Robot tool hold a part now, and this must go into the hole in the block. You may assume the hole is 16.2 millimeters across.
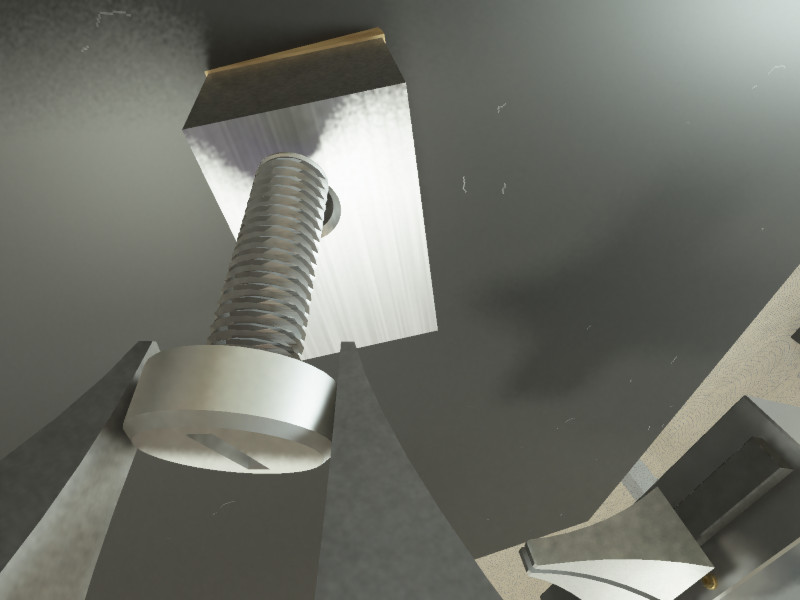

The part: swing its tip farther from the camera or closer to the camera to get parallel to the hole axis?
farther

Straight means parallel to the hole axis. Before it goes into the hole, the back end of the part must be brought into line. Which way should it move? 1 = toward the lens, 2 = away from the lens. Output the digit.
1

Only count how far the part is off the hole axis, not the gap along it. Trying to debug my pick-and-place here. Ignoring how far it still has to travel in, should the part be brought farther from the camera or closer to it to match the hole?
Farther

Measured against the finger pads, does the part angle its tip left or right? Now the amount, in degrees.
3° right

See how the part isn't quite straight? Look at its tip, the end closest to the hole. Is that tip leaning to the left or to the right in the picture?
Right

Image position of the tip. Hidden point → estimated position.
(293, 179)

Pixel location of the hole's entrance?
(303, 210)

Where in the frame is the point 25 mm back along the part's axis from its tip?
(272, 271)

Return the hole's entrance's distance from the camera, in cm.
12.6 cm

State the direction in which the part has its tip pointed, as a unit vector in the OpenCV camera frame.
[0.03, -0.84, 0.54]

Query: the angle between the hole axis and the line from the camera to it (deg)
31

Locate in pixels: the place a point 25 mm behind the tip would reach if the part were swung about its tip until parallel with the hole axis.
(292, 246)

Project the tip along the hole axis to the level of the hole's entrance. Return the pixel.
(294, 150)
